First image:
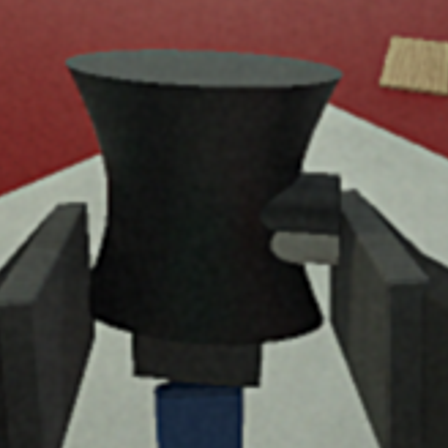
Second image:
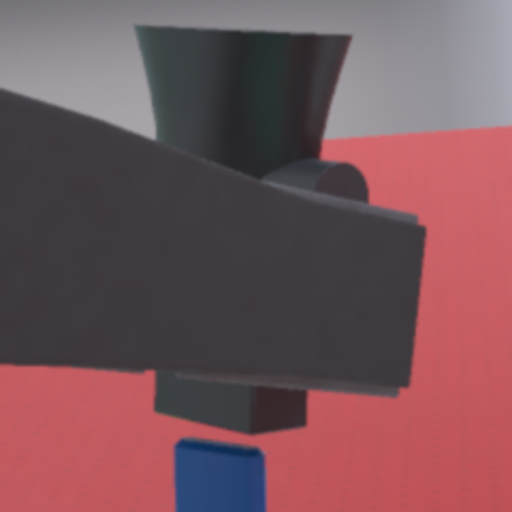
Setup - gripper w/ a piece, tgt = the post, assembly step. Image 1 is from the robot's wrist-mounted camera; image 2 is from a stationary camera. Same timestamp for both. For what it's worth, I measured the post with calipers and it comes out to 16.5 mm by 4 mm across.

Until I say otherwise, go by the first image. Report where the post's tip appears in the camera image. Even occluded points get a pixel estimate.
(198, 384)

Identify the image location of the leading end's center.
(199, 363)

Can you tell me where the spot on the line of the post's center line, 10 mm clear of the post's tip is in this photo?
(197, 340)

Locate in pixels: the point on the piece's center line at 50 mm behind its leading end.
(201, 107)

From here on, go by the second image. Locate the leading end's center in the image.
(229, 420)

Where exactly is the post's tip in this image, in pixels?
(218, 442)

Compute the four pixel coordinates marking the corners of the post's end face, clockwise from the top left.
(177, 438), (187, 436), (260, 446), (251, 449)

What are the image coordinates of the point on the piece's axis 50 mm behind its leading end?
(239, 77)

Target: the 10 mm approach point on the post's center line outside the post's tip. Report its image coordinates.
(217, 374)

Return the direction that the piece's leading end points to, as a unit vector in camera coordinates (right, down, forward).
[-0.04, 1.00, 0.06]

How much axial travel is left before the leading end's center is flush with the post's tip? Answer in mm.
2.9 mm

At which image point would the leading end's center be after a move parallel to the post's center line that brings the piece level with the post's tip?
(229, 440)

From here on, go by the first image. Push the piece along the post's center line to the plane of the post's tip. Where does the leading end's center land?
(199, 375)

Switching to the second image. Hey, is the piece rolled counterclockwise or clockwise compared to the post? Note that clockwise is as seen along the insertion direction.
clockwise

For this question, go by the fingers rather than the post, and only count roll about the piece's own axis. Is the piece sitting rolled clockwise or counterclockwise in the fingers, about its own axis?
clockwise

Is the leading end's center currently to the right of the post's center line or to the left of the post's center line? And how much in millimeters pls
right, 1.6 mm

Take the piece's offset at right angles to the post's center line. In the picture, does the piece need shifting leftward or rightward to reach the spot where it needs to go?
It needs shifting leftward.

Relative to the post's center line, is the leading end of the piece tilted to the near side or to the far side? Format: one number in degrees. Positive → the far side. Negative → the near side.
-1

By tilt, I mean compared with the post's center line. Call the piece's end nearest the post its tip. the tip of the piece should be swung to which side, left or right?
right

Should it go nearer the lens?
Yes

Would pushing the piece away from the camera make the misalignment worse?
Yes

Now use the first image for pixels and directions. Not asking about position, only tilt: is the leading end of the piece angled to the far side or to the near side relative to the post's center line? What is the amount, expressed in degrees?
near side, 3°

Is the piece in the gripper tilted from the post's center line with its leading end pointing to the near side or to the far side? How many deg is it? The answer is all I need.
near side, 3°

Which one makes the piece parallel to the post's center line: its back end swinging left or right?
left

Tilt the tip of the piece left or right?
Right
